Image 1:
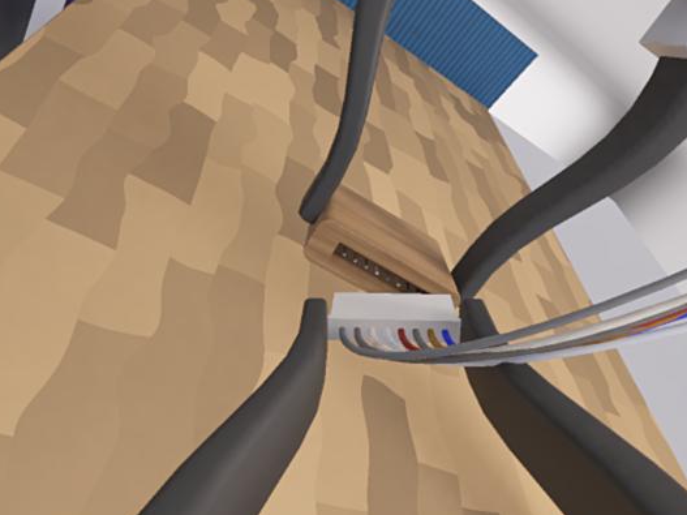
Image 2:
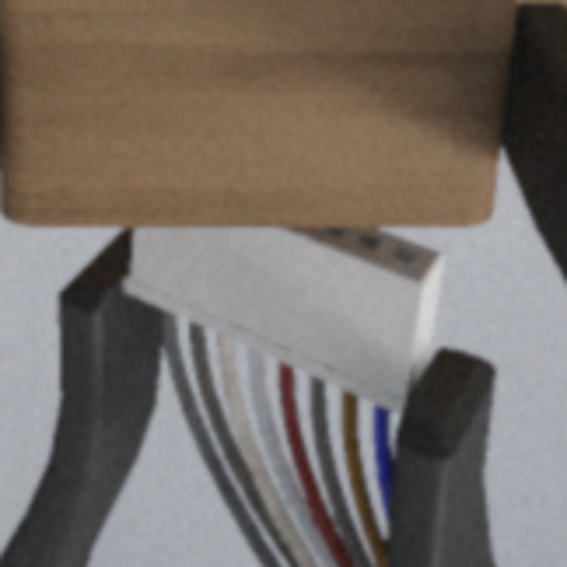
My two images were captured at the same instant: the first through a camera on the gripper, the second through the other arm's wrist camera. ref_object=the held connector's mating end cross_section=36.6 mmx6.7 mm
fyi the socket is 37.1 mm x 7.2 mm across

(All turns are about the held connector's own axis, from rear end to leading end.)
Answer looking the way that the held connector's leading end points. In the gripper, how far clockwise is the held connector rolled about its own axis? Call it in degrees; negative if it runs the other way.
0
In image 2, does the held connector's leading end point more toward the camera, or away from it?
Toward
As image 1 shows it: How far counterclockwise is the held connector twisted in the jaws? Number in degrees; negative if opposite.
0
